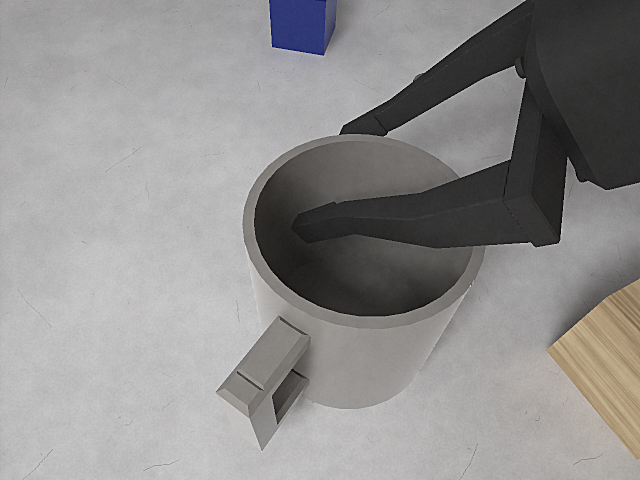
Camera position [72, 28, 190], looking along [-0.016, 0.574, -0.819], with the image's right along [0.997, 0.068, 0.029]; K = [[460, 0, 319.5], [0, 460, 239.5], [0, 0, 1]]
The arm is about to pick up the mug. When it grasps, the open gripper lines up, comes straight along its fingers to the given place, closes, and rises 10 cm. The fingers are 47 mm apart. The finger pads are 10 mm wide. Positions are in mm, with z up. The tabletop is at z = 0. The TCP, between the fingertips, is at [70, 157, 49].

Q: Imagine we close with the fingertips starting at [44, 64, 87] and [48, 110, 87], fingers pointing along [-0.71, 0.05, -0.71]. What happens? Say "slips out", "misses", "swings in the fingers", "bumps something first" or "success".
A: misses
